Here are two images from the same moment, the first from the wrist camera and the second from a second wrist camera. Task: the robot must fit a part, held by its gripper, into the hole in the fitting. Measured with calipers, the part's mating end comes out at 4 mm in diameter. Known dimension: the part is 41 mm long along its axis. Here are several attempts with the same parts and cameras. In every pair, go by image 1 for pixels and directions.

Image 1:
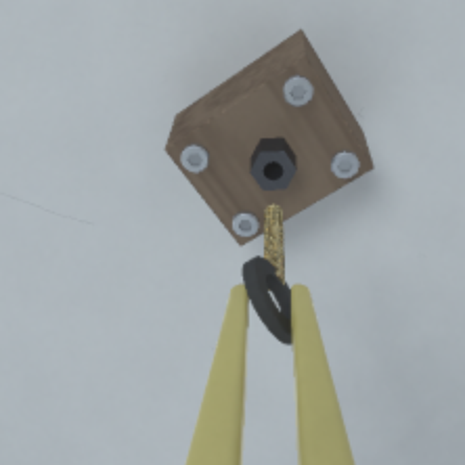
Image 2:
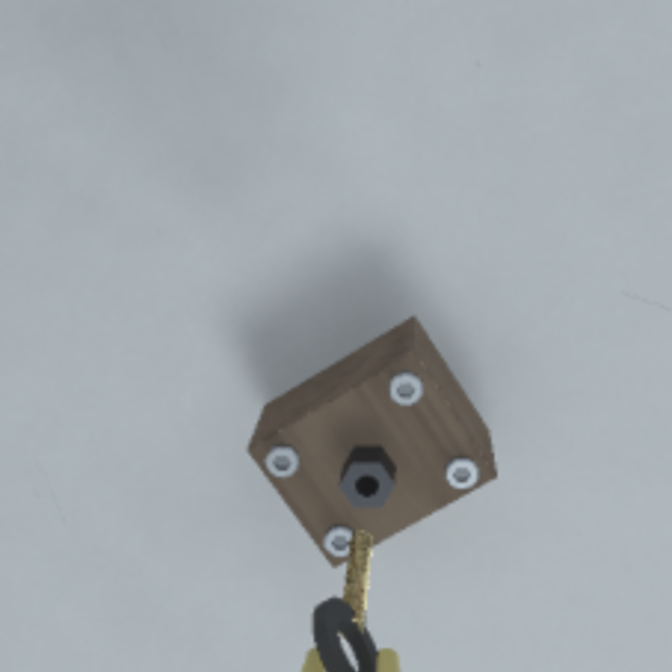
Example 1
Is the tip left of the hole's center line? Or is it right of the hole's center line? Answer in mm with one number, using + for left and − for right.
0
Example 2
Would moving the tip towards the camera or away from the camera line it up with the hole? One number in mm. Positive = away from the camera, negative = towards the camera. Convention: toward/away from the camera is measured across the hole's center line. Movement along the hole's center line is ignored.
0
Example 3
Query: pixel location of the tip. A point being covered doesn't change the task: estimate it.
(273, 212)

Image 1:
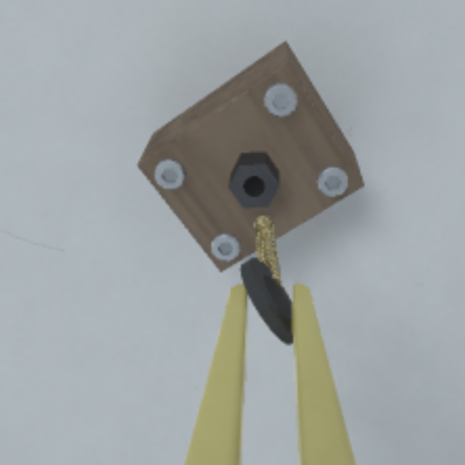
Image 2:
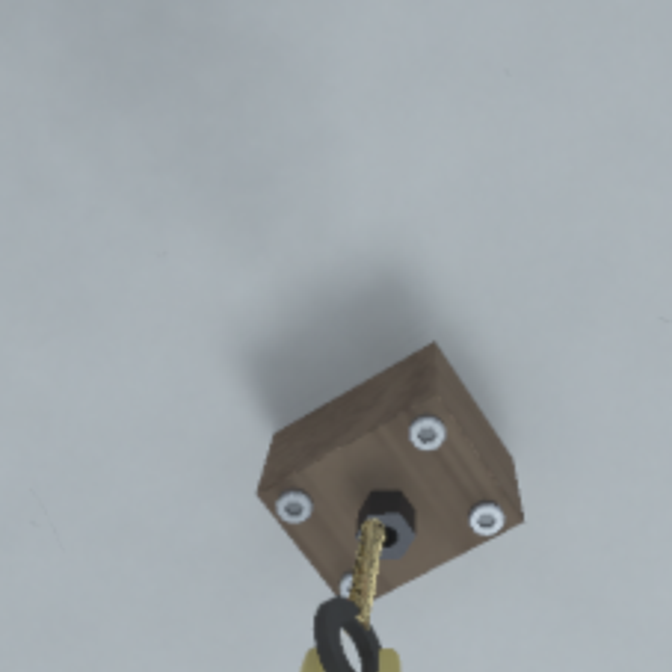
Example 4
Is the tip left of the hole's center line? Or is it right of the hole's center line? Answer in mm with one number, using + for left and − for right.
-2
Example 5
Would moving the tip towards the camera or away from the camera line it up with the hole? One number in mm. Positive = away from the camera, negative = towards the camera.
-6
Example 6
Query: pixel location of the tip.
(263, 223)

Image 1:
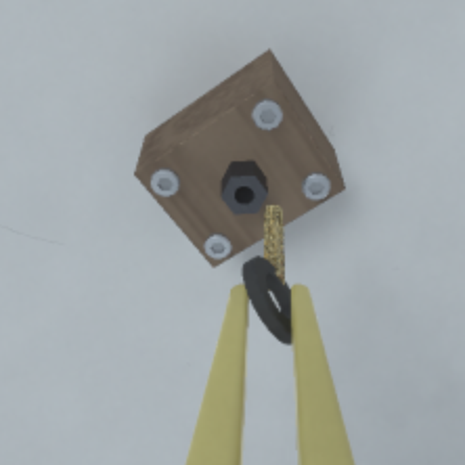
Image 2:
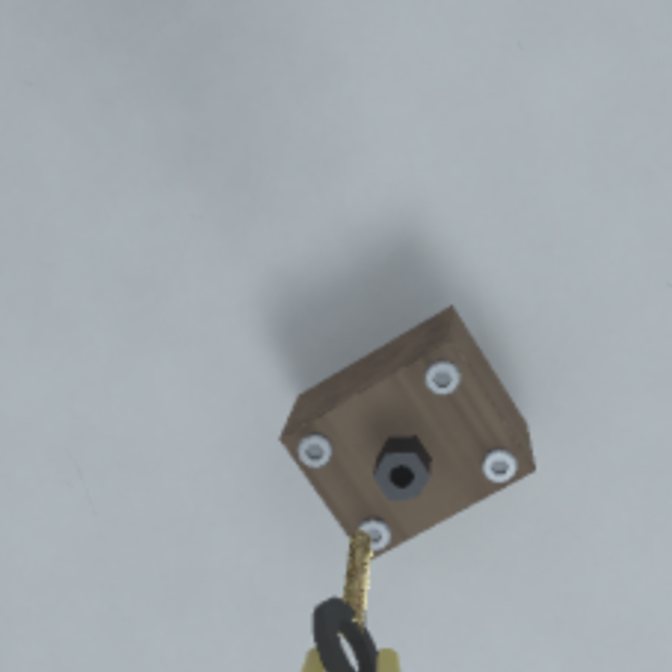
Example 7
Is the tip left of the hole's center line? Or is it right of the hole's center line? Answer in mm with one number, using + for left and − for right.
-6
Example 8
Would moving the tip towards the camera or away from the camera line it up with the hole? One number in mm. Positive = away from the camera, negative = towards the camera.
4
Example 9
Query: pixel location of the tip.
(273, 212)

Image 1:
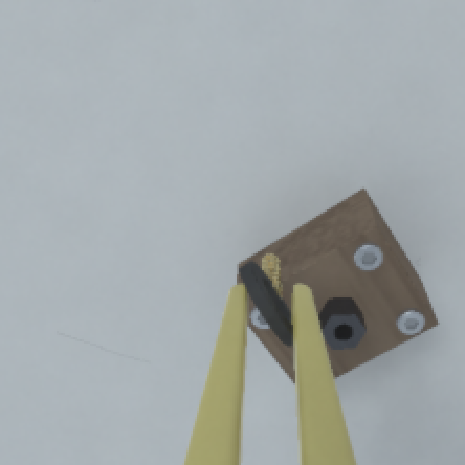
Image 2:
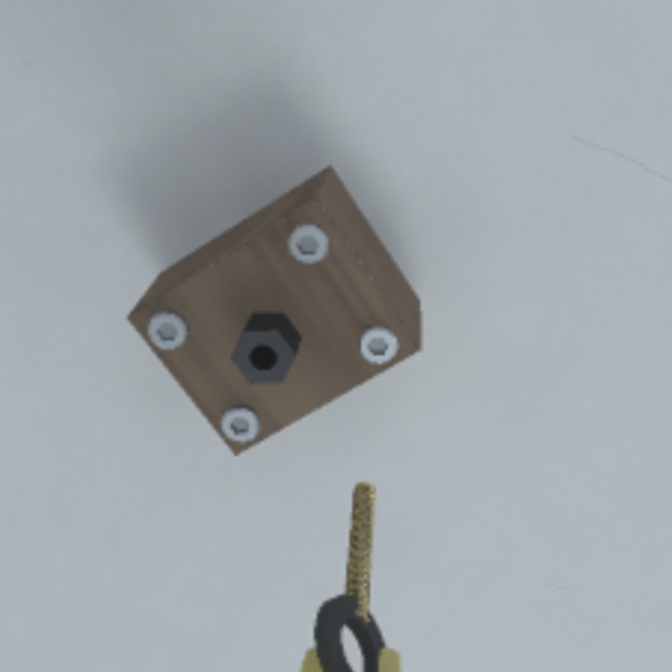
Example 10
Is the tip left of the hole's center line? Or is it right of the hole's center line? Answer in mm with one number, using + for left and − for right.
15
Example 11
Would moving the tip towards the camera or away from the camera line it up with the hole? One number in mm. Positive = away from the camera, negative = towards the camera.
23
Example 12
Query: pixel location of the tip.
(270, 262)
